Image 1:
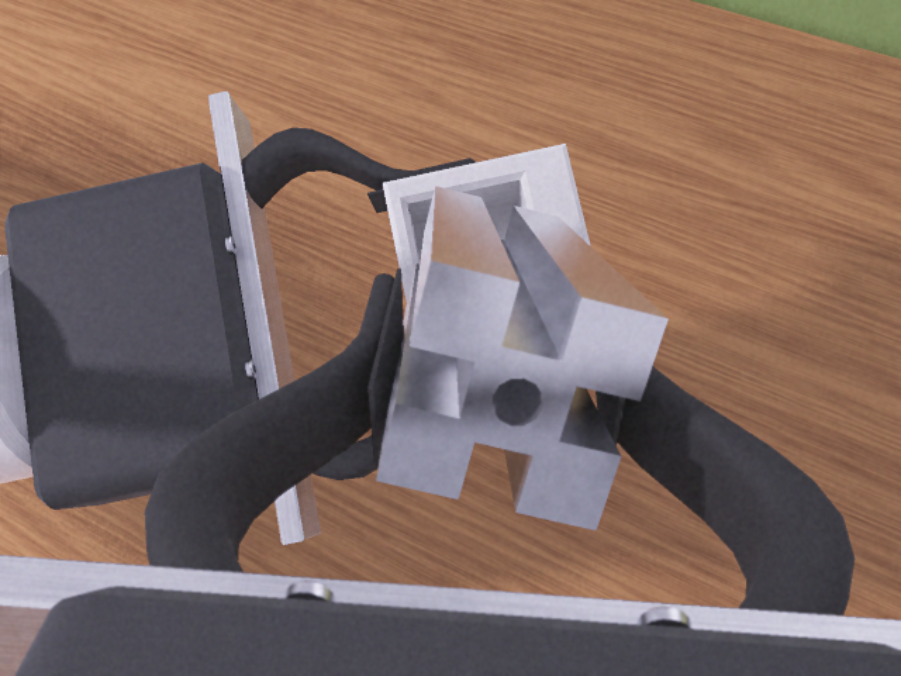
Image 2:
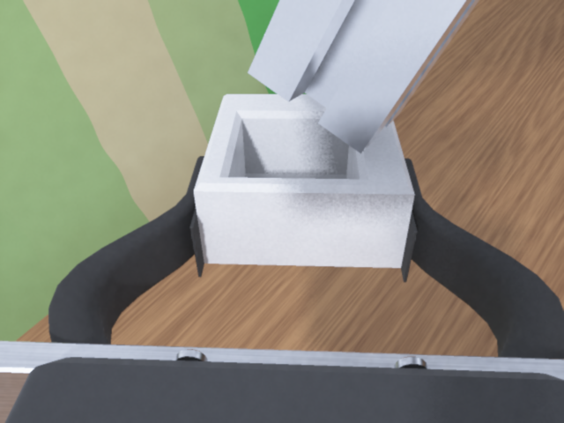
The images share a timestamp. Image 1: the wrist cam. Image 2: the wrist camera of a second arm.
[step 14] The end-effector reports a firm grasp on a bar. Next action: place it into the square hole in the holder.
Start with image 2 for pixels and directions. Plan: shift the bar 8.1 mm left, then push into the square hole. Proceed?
No. Tilt the bar's back end 26 degrees left and 2 degrees to the far side, pivoting on its tip. Roll it 26 degrees counterclockwise, as seen from its back end. Then make that move, and push it straight in.

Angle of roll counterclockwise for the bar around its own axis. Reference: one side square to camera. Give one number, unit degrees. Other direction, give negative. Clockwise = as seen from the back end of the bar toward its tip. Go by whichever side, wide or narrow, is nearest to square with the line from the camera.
-12

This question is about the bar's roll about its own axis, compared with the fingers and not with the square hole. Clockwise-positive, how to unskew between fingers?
-12°
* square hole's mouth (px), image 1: [475, 244]
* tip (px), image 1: [481, 262]
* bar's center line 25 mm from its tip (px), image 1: [487, 285]
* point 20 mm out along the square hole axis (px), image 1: [474, 221]
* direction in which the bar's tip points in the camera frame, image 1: [0.00, -0.28, 0.96]
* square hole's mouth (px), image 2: [294, 141]
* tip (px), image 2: [329, 95]
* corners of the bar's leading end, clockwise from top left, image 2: [247, 72], [304, 49], [398, 114], [360, 153]
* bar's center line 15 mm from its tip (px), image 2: [362, 38]
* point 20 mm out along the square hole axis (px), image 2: [295, 63]
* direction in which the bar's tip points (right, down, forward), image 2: [-0.41, 0.68, 0.61]
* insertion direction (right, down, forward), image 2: [0.02, 0.79, 0.61]
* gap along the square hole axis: 12.5 mm
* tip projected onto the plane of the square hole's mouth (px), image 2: [327, 141]
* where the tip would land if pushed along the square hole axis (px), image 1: [481, 275]
